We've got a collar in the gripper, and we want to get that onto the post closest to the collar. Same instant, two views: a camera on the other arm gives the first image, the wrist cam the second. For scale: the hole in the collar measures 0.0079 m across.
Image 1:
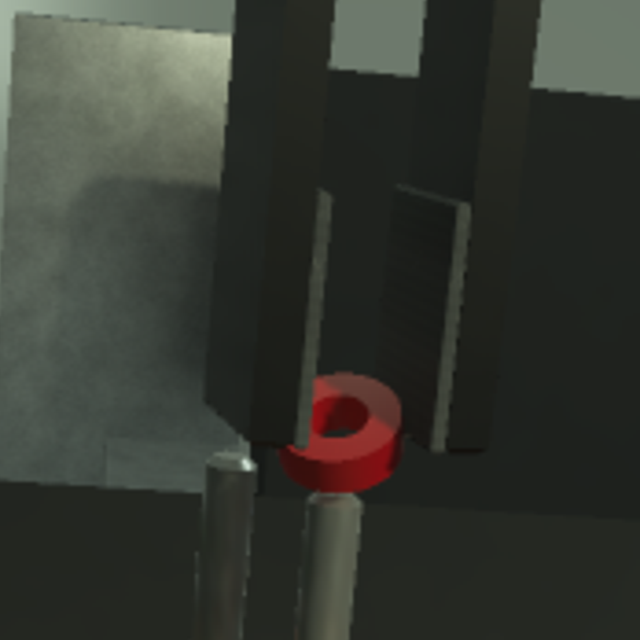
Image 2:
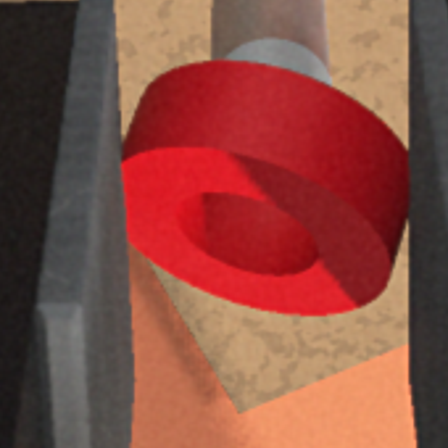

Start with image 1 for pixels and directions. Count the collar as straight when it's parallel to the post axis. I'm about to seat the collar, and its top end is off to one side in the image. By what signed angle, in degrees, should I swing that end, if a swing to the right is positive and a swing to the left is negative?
8.6°
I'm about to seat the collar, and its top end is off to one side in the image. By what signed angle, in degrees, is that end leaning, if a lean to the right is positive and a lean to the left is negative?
-8.6°
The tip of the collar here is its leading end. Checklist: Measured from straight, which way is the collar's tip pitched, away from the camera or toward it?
The tip is pitched 32.3° away from the camera.
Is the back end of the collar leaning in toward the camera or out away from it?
toward
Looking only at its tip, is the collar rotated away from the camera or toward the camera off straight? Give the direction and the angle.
Away from the camera, 32.3°
